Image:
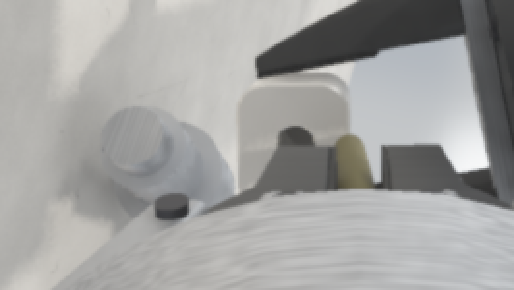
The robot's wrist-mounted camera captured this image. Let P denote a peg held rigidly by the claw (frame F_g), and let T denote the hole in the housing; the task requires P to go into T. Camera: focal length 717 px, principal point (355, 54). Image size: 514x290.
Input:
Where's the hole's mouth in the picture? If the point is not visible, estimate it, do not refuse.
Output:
(295, 144)
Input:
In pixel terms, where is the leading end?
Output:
(349, 149)
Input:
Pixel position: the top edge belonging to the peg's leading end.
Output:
(349, 134)
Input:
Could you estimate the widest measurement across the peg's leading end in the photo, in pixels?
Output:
31
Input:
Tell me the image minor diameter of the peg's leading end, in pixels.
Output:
30
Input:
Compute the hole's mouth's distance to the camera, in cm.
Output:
15.2 cm
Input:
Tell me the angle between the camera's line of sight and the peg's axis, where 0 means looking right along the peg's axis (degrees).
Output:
12
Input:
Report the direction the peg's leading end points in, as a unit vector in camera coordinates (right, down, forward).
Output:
[-0.04, -0.08, 1.00]
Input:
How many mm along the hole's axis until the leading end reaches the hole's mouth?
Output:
Hard to tell when looking along the axis: about 0 to 10 mm. A look from the side would settle it.
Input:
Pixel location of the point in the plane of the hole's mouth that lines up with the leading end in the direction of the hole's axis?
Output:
(349, 149)
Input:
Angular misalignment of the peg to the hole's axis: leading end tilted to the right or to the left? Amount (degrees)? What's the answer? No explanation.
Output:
3° left
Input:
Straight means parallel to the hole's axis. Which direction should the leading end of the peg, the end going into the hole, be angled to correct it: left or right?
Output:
right
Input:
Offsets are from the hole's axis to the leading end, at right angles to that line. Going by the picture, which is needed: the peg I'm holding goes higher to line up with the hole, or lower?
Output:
higher
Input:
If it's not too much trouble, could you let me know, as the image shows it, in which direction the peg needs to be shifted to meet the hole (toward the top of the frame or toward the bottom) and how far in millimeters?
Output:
Toward the top of the frame, 1.0 mm
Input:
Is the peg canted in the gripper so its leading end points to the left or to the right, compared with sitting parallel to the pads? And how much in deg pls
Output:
3° left
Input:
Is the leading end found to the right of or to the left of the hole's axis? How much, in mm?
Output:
11.3 mm right
